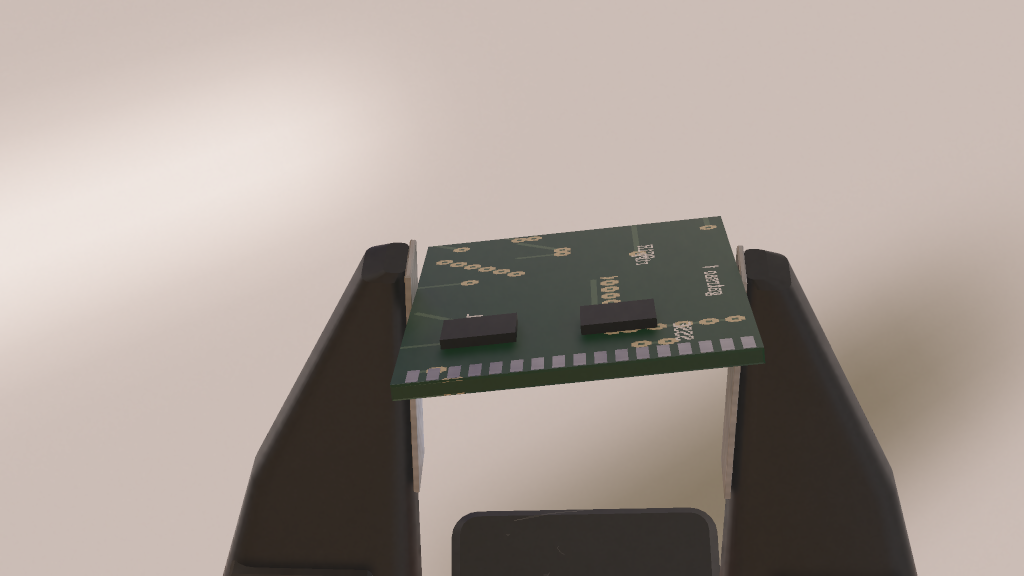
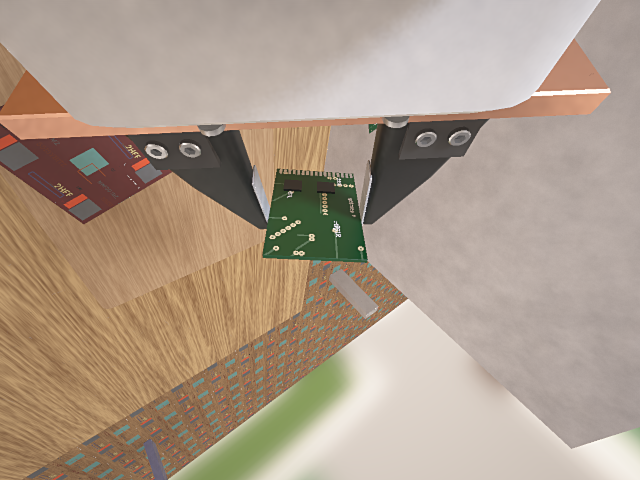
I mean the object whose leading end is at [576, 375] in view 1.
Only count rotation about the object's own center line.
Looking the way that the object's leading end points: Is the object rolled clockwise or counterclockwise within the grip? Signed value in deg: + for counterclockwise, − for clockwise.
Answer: -7
